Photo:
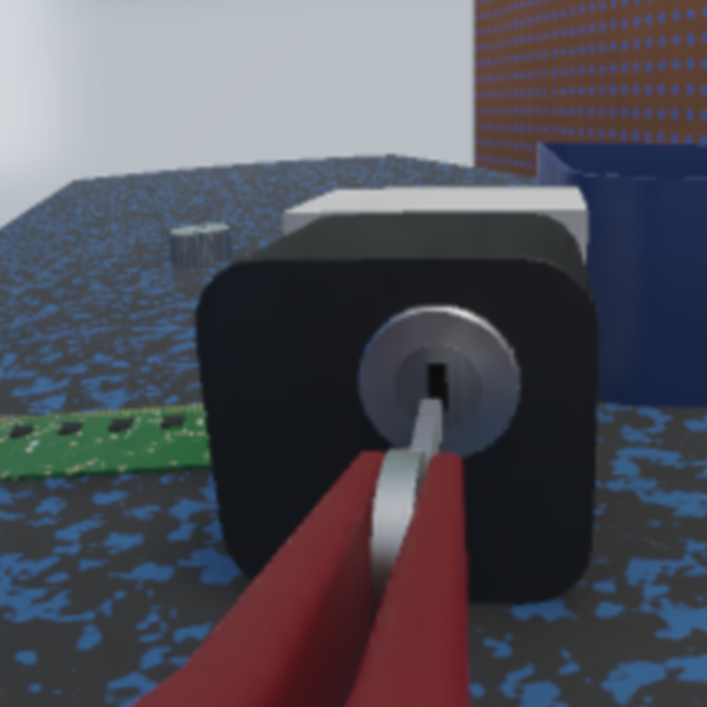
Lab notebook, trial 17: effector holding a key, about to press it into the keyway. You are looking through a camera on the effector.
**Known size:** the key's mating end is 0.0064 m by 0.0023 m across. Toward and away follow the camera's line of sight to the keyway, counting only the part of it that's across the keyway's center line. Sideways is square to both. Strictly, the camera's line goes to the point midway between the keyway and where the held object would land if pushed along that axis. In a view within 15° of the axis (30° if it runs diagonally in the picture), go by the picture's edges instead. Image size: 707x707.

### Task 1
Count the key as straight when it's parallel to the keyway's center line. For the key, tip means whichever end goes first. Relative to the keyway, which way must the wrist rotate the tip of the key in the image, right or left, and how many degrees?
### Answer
Right, 4 degrees

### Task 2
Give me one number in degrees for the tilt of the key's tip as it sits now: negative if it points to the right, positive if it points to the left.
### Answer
+4°

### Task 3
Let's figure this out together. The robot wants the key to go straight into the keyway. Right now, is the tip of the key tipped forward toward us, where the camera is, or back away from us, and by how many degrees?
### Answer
Forward toward us, 3 degrees.
